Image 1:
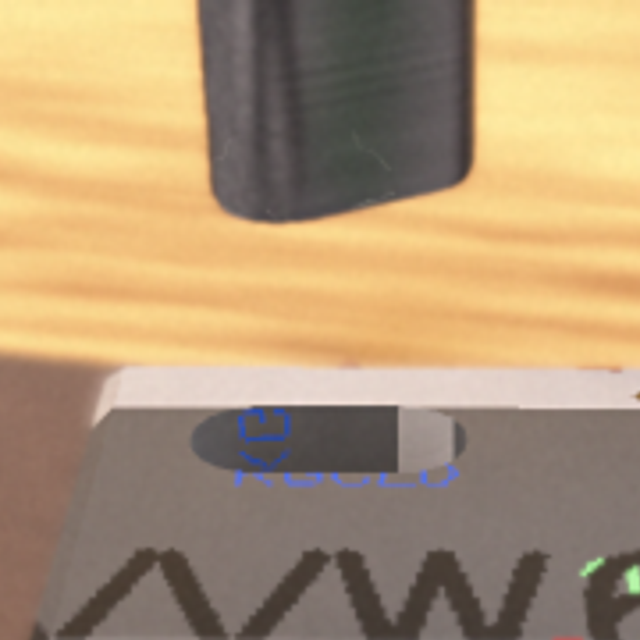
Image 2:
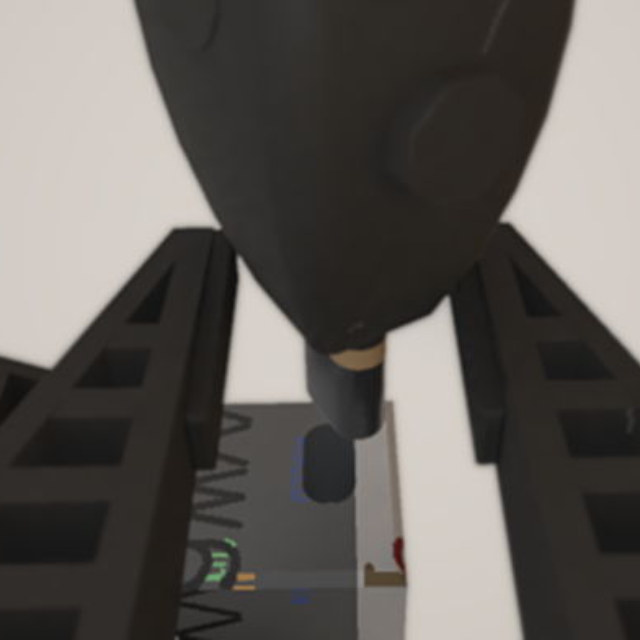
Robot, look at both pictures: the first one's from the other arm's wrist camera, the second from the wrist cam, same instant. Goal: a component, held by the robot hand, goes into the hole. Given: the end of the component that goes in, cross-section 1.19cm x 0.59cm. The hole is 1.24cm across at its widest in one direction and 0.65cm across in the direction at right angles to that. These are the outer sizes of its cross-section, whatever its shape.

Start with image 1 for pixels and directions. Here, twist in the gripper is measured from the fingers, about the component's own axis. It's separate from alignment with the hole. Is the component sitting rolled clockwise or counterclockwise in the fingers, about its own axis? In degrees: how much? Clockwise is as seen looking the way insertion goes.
30° counterclockwise

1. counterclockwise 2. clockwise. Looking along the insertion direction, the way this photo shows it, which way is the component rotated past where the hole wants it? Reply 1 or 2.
1

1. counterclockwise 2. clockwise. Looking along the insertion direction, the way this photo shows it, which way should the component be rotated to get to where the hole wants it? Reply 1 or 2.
2

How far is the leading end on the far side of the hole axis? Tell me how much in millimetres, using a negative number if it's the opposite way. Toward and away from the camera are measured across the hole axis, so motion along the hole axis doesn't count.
1.9

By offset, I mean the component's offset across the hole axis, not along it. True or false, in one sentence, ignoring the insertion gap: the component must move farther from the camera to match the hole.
False, it must not move farther from the camera.

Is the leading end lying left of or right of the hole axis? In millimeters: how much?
1.0 mm right

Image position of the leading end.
(345, 185)

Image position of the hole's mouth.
(328, 438)

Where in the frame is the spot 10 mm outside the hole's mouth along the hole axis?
(323, 219)

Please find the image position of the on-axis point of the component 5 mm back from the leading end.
(341, 63)

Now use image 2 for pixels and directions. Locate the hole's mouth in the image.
(329, 462)

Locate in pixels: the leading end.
(344, 405)

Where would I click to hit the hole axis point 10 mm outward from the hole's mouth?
(327, 404)

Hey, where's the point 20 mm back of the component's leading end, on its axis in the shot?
(342, 263)

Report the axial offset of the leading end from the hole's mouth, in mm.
10.7

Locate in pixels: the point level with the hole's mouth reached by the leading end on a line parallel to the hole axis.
(345, 467)

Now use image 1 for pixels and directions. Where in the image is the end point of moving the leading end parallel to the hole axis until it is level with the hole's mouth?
(349, 418)

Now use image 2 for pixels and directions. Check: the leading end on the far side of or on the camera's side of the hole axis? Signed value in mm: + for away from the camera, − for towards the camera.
-0.9
